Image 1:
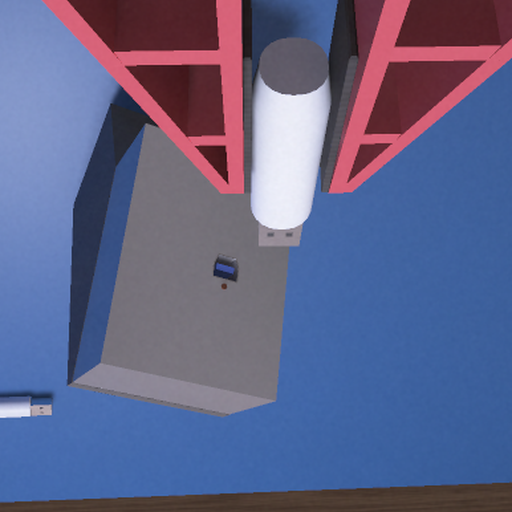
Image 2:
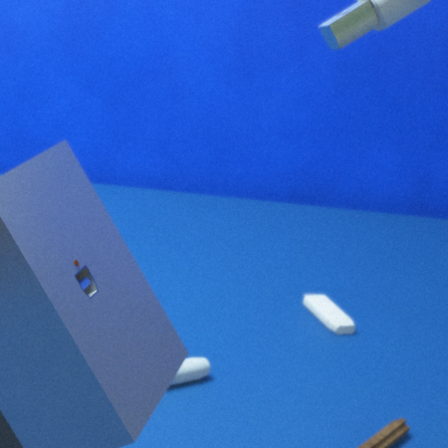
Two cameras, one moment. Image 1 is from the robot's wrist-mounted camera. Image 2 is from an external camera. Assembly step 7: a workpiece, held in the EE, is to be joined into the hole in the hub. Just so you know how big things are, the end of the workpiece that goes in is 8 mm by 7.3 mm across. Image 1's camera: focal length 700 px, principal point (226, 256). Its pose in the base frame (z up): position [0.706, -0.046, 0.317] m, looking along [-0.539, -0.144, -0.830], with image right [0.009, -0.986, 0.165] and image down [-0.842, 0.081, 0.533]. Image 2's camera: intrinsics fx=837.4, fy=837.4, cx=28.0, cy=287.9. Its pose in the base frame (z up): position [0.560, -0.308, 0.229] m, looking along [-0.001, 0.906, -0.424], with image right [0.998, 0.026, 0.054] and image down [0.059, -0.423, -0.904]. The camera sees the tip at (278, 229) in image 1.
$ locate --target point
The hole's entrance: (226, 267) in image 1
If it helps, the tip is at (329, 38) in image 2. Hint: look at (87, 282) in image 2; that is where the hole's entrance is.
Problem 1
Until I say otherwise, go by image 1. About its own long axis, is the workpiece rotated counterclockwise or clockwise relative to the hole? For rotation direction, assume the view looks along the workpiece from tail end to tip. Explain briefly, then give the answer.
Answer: Across its tip, its midline runs from (258, 229) to (298, 229)
Matched to the hole, that would run from (258, 227) to (298, 231)
So it's rolled about 6° counterclockwise
Final answer: counterclockwise
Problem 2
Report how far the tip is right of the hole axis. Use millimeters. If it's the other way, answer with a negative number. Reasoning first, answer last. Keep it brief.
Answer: Tip at (278, 229), hole at (226, 267)
Gap along the axis ≈ 86.5 mm
Pushed straight in, it lands at (141, 327)
Its miss has a component of 83.5 px left
Scale that way ≈ 2.94 px/mm
Offset = 83.5 / 2.94 = 28.4 mm
Final answer: -28.4
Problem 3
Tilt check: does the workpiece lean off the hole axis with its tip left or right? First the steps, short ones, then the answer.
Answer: Tip at (278, 229)
50 mm back along its center line: (293, 75)
If it were straight, that would be at (451, 105)
The difference has a component of 140.0 px left
At about 6.3 px/mm, that's 140.0 / 6.3 = 22.2 mm
Its tail end leans asin(22.2 / 50) = 26° that way, so its tip points right
Final answer: right
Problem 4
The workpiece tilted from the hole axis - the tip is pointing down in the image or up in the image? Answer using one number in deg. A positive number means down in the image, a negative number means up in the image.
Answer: 2
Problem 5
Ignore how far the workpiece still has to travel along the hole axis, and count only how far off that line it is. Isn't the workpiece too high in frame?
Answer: No
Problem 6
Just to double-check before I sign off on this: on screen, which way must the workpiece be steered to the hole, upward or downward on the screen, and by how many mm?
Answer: Upward, 23.5 mm
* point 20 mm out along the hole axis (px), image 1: (253, 248)
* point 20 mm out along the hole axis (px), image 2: (142, 256)
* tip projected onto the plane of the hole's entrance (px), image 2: (73, 182)
